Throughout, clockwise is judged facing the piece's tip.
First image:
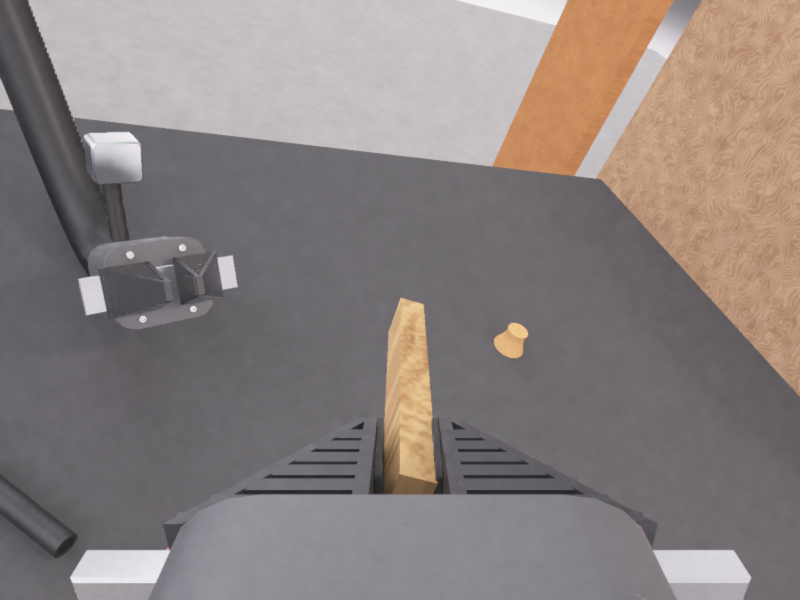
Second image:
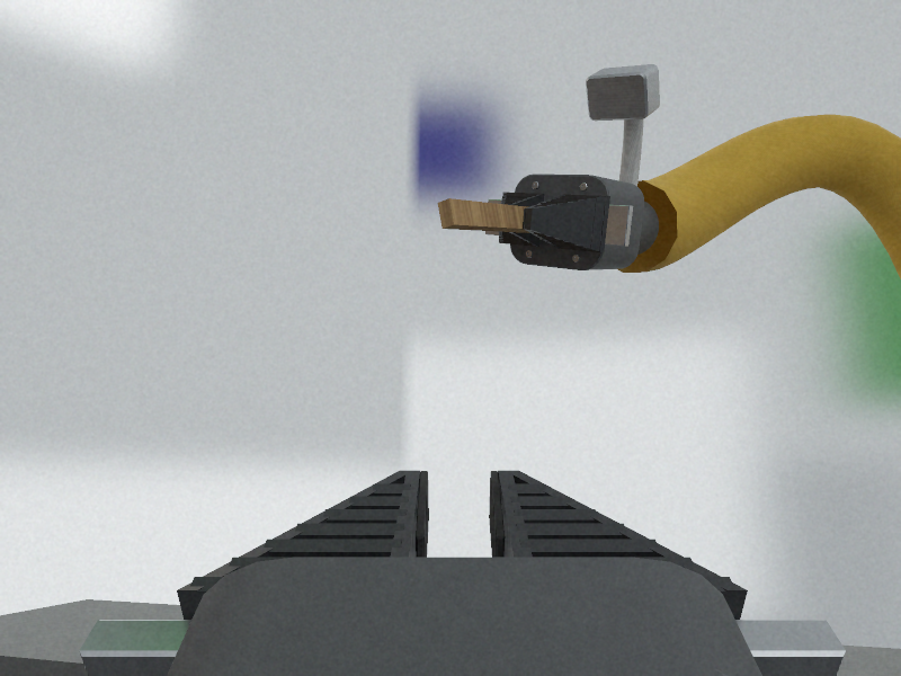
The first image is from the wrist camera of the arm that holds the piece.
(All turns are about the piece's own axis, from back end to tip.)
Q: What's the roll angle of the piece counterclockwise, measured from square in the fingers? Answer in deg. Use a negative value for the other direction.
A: 18
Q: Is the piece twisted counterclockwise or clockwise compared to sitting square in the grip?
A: counterclockwise
